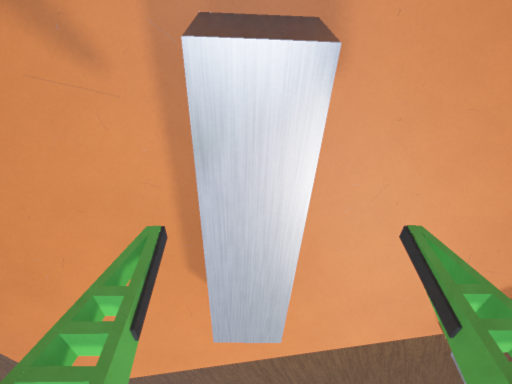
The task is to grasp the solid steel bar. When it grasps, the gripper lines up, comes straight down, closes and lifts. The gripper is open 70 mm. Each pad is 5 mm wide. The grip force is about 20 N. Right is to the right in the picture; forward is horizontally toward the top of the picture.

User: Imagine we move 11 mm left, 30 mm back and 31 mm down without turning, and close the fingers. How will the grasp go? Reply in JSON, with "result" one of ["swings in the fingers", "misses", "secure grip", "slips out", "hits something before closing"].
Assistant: {"result": "secure grip"}
